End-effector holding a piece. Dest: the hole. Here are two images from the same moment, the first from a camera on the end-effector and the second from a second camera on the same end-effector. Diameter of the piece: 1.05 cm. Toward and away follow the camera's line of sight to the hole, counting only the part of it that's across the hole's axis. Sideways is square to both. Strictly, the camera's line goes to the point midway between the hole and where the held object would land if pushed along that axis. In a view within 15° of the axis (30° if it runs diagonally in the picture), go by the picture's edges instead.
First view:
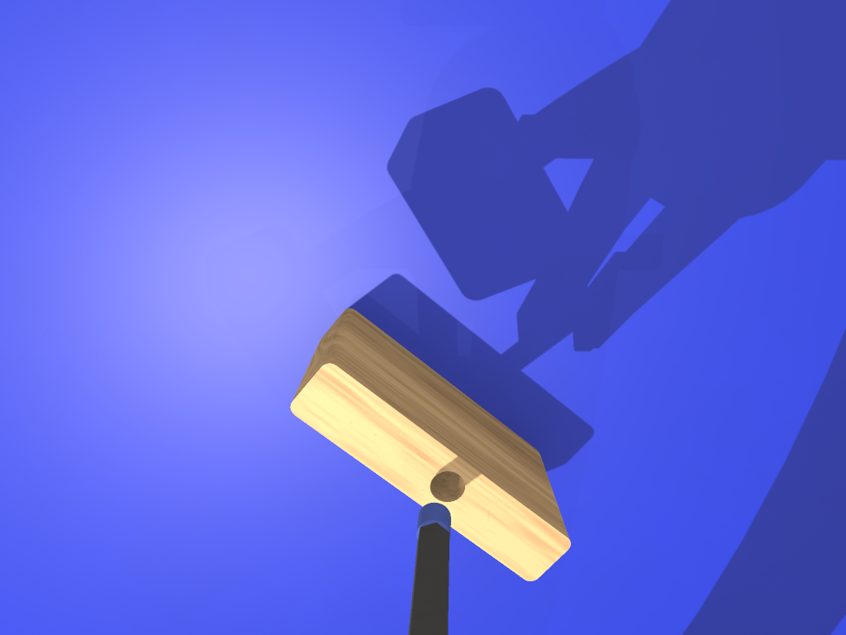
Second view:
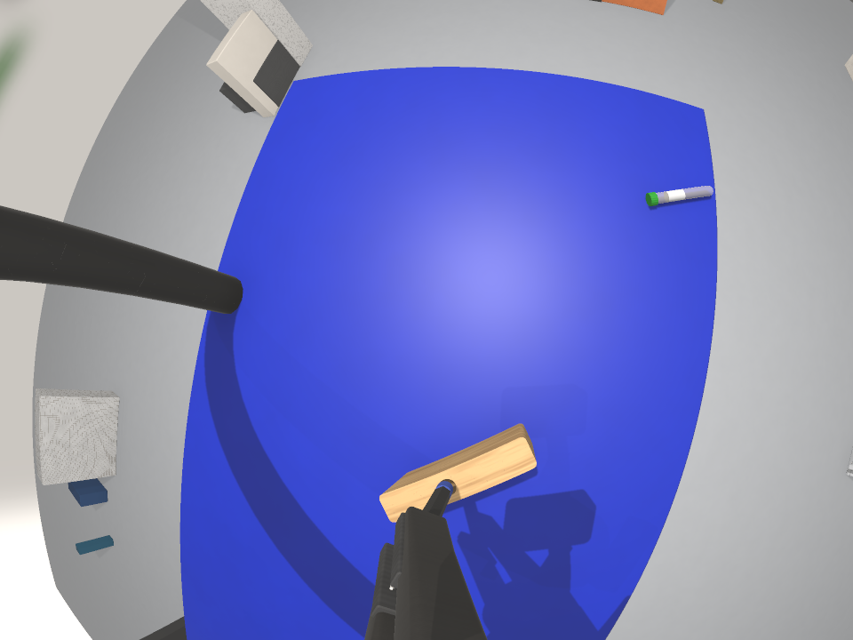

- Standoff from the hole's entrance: 16 mm
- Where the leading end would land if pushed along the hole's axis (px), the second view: (449, 481)
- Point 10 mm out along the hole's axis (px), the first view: (448, 503)

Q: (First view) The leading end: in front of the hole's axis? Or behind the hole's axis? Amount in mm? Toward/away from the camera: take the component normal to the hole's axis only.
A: 0 mm

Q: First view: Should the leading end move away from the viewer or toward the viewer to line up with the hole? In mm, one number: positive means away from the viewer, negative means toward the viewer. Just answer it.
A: 0
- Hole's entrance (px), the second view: (447, 487)

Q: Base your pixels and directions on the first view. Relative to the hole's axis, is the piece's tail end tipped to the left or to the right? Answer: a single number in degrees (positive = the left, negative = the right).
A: 3

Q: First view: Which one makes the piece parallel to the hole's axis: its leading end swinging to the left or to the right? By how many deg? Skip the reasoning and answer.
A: Left, 3 degrees
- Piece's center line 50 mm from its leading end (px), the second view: (430, 516)
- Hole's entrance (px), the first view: (447, 486)

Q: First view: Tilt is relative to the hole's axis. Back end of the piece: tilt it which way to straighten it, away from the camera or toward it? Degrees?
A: Away from the camera, 2°

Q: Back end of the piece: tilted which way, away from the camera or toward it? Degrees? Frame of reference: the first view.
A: Toward the camera, 2°
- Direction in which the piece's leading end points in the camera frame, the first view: [0.05, -0.26, 0.96]
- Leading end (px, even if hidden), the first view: (434, 515)
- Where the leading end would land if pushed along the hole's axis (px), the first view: (433, 488)
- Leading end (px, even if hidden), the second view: (445, 488)
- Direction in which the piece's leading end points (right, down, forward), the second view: [0.22, 0.16, 0.96]
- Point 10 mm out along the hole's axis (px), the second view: (444, 492)

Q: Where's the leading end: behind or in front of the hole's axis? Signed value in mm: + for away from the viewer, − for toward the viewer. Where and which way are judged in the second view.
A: -5

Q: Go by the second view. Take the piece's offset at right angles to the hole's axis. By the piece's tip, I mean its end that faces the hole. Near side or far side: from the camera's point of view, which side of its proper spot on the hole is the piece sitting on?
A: Near side

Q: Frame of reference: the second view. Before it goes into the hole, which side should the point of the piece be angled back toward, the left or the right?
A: It should be angled back toward the right.

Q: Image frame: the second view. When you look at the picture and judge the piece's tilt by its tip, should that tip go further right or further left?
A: The tip should go further right.
